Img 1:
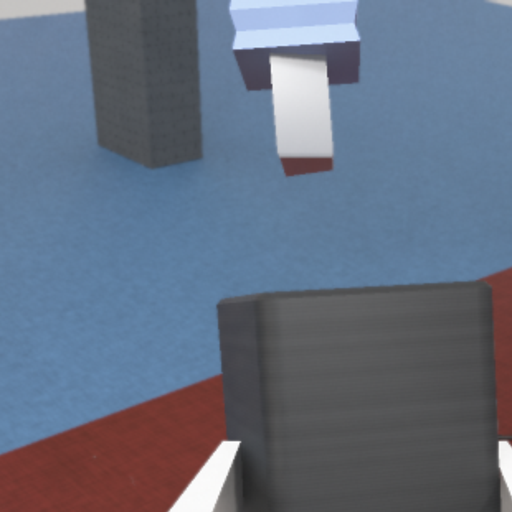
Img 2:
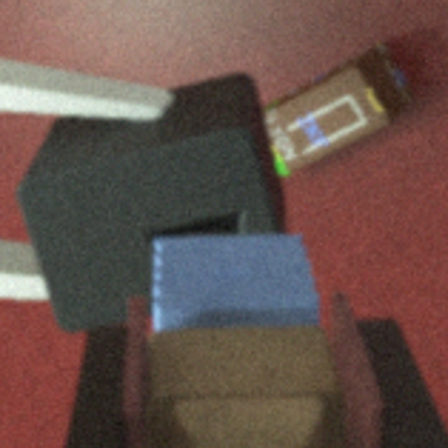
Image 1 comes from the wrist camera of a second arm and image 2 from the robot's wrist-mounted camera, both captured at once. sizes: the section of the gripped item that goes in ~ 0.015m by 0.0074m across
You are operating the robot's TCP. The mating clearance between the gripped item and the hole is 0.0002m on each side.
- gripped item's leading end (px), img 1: (307, 165)
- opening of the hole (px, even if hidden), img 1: (354, 290)
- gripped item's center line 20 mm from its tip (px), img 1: (296, 20)
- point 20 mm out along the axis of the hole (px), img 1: (345, 142)
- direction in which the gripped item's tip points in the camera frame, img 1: [0.07, 0.99, 0.07]
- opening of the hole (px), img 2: (200, 246)
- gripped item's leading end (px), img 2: (226, 257)
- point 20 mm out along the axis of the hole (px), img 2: (194, 297)
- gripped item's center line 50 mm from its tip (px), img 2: (244, 426)
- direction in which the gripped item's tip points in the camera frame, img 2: [0.01, -0.24, 0.97]
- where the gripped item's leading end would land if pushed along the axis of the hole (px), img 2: (229, 215)
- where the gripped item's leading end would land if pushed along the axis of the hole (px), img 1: (316, 293)
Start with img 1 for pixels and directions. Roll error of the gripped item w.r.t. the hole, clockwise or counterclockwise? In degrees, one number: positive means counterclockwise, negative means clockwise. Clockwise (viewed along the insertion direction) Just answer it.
-14
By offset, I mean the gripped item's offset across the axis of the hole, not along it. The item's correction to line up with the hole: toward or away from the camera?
Toward
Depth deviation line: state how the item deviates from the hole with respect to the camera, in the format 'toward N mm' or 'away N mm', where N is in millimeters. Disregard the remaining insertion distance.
away 5 mm
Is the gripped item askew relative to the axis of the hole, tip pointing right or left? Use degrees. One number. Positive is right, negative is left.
1
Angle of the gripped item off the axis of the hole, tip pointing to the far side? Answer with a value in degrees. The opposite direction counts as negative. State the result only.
-4
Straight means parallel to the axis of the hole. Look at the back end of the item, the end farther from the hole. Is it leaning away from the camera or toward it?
Away
